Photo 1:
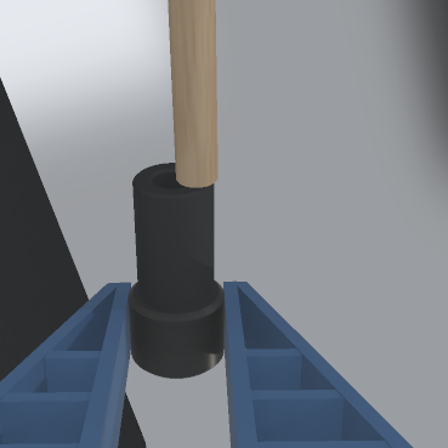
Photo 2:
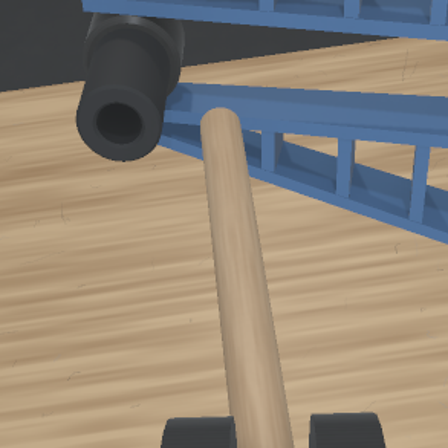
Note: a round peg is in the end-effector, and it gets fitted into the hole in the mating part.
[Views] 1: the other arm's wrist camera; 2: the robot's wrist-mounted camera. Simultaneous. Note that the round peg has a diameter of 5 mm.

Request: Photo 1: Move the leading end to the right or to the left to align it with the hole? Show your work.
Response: Leading end at (197, 177), hole at (173, 178)
Gap along the axis ≈ 6.2 mm
Pushed straight in, it lands at (197, 223)
Its miss has a component of 23.3 px to the right
Scale that way ≈ 7.77 px/mm
Offset = 23.3 / 7.77 = 3.0 mm
=> Left
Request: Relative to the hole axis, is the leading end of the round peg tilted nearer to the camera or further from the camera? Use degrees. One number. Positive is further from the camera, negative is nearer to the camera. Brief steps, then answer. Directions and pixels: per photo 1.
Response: If it were straight, the round peg would be seen about 66° from end-on
It's seen about 60° from end-on
Its rear end leans 66 - 60 = 6° nearer to the camera, so its leading end points further from the camera
=> 6
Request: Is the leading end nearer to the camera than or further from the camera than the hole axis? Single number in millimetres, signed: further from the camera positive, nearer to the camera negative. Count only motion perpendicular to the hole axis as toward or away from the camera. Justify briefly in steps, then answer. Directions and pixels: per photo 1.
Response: Photo 1: leading end at (197, 177), hole at (173, 178)
Photo 2: leading end at (220, 126), hole at (118, 125)
Let g be the gap along the axis, d the offset away from photo 1's camera, and s the offset to the right in photo 1
s ≈ 3.0 mm
In photo 1 it looks 0.1 mm out along the axis: 0.91 g + 0.42 d - 0.01 s = 0.1
In photo 2 it looks 11.9 mm across the axis (right is positive): -0.95 d - 0.31 s = 11.9
Solving: g = 6.4 mm, d = -13.5 mm
=> -13.5
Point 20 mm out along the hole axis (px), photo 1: (169, 29)
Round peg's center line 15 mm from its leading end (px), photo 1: (193, 56)
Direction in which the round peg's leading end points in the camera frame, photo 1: [0.03, 0.80, 0.60]
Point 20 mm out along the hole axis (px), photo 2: (100, 210)
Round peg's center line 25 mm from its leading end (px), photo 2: (236, 245)
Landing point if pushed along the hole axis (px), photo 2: (221, 102)
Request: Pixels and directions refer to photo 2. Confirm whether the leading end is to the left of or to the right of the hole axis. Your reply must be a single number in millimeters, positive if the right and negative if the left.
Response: 12.5
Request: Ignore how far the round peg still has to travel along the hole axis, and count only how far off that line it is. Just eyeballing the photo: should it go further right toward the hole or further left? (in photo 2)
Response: It should go further left.
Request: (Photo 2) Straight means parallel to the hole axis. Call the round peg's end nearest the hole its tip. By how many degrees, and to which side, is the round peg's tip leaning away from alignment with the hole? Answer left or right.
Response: 5 degrees, left
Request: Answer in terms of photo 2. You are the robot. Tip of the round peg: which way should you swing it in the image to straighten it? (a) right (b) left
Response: a
